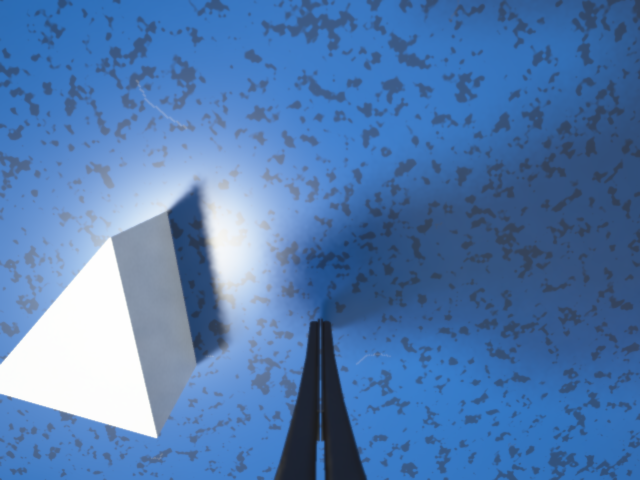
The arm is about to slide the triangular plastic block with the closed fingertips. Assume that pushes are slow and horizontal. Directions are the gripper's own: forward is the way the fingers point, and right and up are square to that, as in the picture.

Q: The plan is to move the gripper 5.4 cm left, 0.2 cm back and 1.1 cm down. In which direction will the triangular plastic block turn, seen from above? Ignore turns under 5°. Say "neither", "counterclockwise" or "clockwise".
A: clockwise

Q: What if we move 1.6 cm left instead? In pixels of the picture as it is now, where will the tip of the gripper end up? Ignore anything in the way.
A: (267, 331)
